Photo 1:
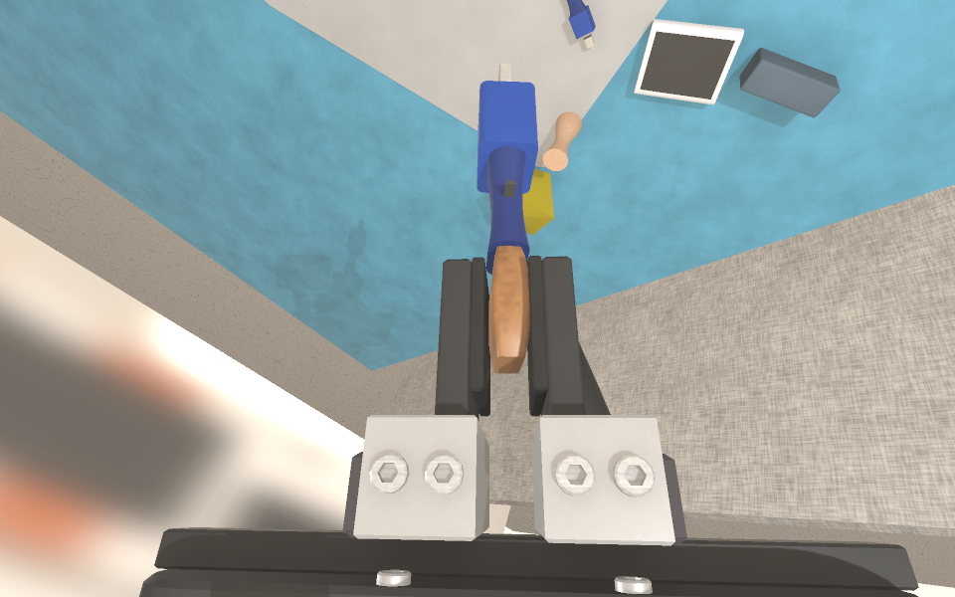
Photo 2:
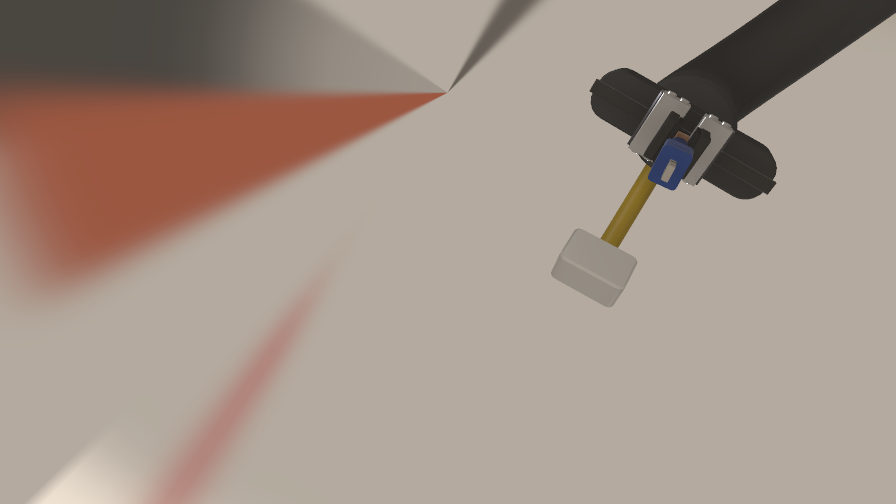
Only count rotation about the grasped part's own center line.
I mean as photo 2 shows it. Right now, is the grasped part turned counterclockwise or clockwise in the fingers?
counterclockwise
